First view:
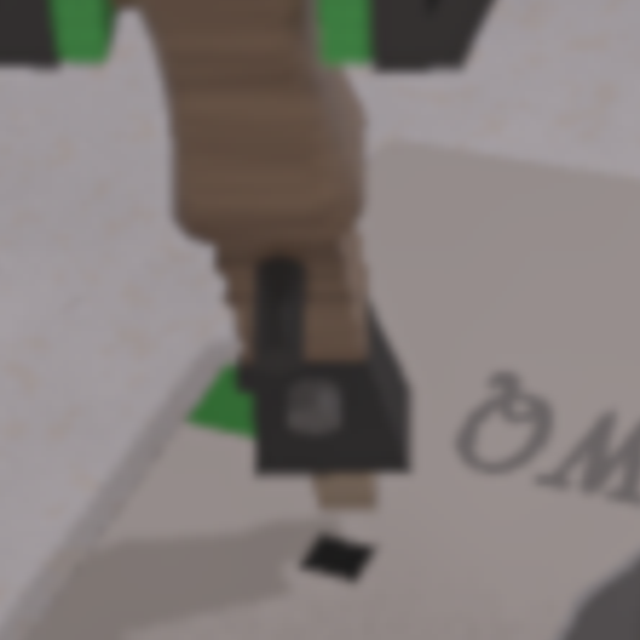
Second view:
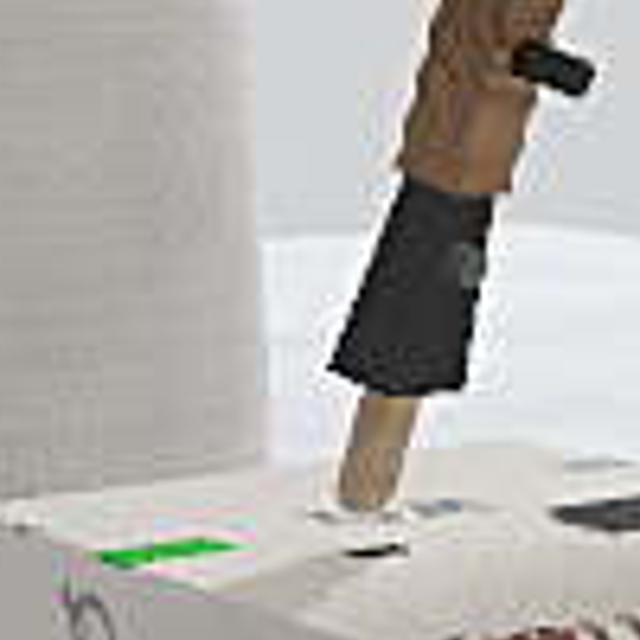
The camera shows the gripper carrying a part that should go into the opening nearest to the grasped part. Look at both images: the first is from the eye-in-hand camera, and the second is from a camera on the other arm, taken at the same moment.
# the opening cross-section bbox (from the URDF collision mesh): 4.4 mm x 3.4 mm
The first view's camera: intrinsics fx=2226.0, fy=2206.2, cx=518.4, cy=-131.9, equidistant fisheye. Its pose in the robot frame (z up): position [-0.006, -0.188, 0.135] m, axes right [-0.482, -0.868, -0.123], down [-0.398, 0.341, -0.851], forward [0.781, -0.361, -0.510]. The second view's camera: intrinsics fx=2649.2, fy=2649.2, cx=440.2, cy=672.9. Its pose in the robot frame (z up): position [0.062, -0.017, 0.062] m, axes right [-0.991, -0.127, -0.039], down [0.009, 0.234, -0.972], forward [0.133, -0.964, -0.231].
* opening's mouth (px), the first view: (337, 557)
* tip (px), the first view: (350, 499)
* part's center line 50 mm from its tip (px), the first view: (249, 75)
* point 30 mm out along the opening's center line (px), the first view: (248, 222)
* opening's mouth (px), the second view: (378, 551)
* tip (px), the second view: (359, 509)
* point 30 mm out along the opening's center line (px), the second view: (360, 151)
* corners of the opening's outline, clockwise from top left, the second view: (342, 552), (392, 544), (414, 551), (364, 558)
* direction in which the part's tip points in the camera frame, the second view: [-0.27, 0.90, 0.34]
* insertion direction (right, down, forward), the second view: [0.04, 0.97, 0.23]
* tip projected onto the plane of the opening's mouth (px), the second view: (361, 546)
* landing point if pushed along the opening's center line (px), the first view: (358, 527)
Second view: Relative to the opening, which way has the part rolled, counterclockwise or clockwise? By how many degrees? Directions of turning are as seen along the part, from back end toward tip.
Unclear from this view: somewhere between 6.0° counterclockwise and 36.0° counterclockwise. I'd look again from closer, or from another side.
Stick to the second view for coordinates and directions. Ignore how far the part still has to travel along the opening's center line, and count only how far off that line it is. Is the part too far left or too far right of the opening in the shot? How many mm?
Left, 1 mm
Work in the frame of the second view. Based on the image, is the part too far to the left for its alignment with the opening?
Yes
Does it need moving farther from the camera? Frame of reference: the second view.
No.
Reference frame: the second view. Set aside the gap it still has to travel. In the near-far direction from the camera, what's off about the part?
It's too far from the camera.
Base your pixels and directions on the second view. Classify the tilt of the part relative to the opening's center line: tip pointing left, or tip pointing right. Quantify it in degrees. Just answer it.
left, 17.6°
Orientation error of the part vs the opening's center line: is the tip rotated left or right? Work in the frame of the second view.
left
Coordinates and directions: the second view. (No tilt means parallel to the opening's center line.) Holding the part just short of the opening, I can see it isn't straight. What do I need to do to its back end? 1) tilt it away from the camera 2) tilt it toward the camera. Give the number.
1
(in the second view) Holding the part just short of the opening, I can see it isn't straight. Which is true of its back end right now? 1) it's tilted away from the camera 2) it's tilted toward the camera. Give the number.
2
